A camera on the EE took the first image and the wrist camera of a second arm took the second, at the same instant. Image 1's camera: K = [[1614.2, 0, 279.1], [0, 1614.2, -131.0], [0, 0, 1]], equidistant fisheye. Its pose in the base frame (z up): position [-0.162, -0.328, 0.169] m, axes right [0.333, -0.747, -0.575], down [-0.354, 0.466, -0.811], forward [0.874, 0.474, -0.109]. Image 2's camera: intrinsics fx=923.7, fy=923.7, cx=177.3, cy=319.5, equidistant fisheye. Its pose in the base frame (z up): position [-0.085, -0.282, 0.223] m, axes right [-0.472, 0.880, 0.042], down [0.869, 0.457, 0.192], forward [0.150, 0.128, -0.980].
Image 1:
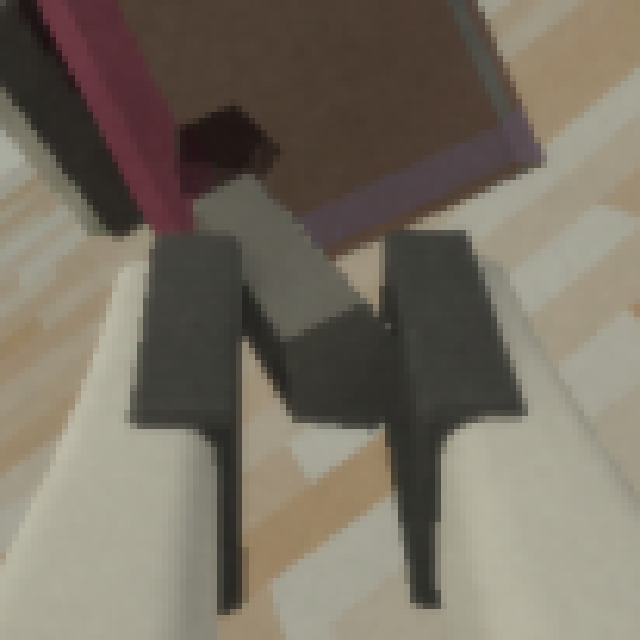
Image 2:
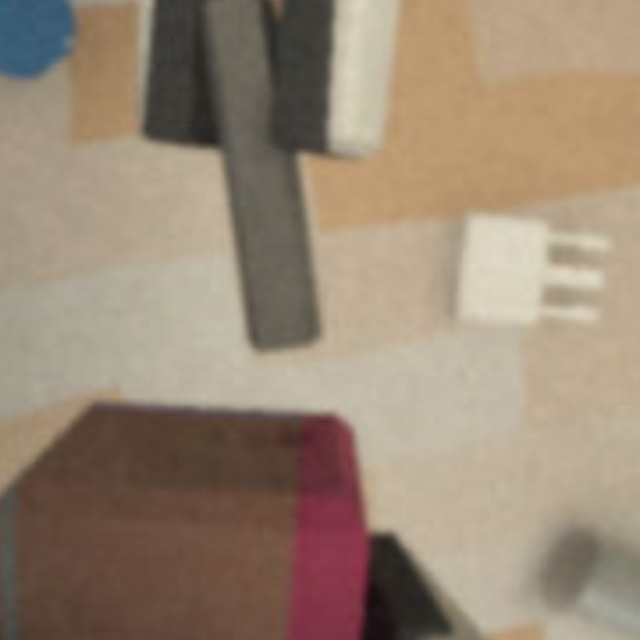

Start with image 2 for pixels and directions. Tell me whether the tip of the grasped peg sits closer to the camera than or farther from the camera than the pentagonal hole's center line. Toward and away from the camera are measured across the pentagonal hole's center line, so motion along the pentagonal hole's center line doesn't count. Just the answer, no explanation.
Farther
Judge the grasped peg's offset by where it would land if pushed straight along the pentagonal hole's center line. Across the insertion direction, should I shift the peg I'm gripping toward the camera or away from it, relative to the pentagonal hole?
I should shift it toward the camera.
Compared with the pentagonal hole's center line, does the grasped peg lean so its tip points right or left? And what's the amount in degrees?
10° right
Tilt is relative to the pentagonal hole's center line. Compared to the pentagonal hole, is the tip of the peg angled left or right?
Right.
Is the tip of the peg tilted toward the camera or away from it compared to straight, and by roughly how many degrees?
Away from the camera, 3°
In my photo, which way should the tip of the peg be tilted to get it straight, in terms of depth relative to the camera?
Toward the camera
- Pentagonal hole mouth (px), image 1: (223, 157)
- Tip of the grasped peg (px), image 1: (239, 225)
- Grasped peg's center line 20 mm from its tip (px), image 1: (297, 304)
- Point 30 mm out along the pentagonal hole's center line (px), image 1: (240, 319)
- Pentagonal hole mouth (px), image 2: (278, 436)
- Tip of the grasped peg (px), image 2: (285, 343)
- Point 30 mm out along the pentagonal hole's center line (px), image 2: (289, 112)
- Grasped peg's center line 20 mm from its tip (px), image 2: (255, 132)
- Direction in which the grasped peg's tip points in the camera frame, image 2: [0.15, 0.97, 0.18]
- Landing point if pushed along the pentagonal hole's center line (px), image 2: (281, 429)
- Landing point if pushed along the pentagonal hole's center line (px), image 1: (234, 186)
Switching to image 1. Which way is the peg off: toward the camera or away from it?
Away from the camera, 2.3 mm.
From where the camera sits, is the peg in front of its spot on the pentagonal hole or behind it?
behind
